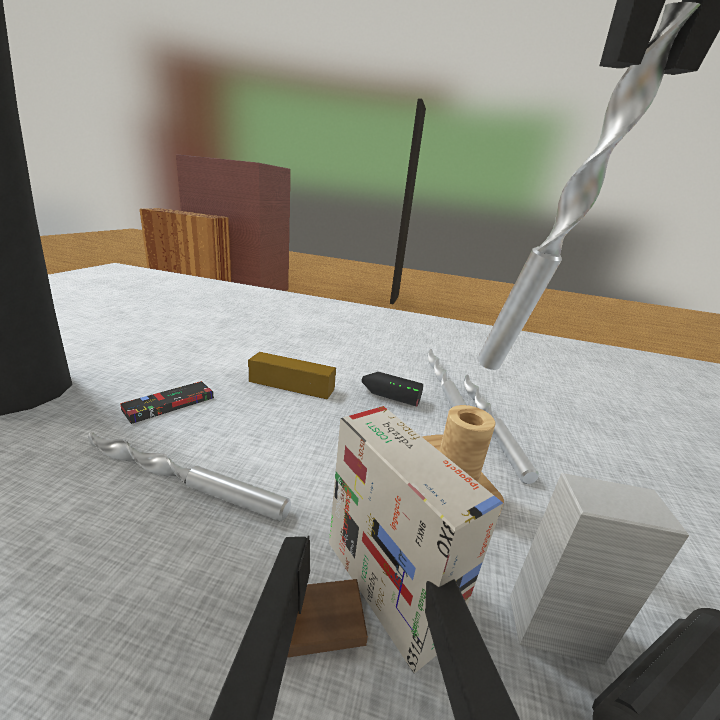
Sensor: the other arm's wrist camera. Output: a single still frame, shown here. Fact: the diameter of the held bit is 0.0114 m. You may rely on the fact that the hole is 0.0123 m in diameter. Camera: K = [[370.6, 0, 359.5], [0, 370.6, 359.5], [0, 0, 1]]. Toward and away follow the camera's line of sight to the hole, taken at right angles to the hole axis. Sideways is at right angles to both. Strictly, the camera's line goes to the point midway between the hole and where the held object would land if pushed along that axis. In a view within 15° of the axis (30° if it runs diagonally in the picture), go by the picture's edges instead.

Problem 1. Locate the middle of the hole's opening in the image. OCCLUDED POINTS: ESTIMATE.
(471, 417)
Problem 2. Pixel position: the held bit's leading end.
(487, 363)
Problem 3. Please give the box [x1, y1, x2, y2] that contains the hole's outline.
[459, 410, 484, 423]
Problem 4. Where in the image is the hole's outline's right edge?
(483, 420)
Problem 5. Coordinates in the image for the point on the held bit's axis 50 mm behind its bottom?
(539, 267)
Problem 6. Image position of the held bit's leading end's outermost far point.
(489, 358)
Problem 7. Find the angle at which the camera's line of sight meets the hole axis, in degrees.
60°
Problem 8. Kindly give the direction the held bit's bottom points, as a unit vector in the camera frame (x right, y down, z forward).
[-0.19, 0.76, 0.62]
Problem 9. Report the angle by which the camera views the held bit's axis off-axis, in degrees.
58°
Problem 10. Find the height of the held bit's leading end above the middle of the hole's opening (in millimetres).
32 mm
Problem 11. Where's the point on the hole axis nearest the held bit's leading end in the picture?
(486, 361)
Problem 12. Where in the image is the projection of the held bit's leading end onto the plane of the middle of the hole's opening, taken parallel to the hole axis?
(472, 419)
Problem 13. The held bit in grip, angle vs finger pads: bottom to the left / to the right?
Left
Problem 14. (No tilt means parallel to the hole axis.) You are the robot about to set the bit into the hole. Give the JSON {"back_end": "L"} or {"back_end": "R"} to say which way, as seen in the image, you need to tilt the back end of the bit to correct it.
{"back_end": "L"}
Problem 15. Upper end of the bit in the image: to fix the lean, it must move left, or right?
left
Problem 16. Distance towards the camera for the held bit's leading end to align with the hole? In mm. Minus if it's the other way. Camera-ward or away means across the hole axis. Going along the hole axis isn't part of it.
-3
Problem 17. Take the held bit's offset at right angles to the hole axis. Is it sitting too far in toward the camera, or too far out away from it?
Too far in toward the camera
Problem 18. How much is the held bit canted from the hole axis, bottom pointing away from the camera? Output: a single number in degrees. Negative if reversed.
+11
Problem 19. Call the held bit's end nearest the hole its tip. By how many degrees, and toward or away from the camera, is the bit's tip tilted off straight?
11 degrees, away from the camera.
